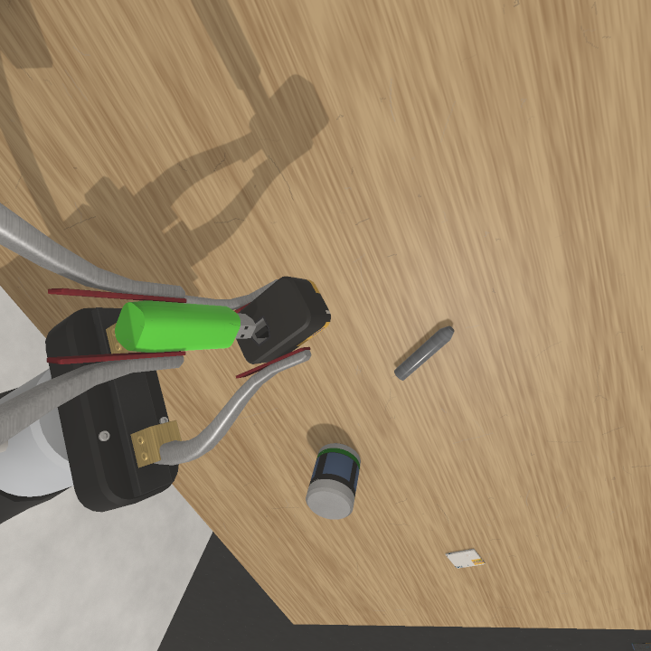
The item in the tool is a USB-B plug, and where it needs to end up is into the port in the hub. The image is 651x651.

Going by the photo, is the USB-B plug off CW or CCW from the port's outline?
It's off 29° CCW.
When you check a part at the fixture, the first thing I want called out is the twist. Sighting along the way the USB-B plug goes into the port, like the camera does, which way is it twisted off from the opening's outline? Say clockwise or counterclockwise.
counterclockwise
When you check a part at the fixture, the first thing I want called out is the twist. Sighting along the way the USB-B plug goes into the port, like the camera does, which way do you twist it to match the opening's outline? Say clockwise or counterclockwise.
clockwise
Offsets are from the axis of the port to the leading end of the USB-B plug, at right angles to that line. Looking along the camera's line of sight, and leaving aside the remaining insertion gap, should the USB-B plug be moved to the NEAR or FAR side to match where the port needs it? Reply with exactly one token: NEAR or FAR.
NEAR
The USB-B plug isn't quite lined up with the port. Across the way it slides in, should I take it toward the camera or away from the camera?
toward
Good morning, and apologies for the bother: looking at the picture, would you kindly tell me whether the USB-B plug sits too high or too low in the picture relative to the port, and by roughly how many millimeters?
Too high, by 2 mm
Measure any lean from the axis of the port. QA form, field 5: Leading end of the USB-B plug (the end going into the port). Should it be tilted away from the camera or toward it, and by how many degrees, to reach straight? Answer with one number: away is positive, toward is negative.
-2°
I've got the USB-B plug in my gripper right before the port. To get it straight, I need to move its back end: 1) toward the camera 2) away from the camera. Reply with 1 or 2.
2
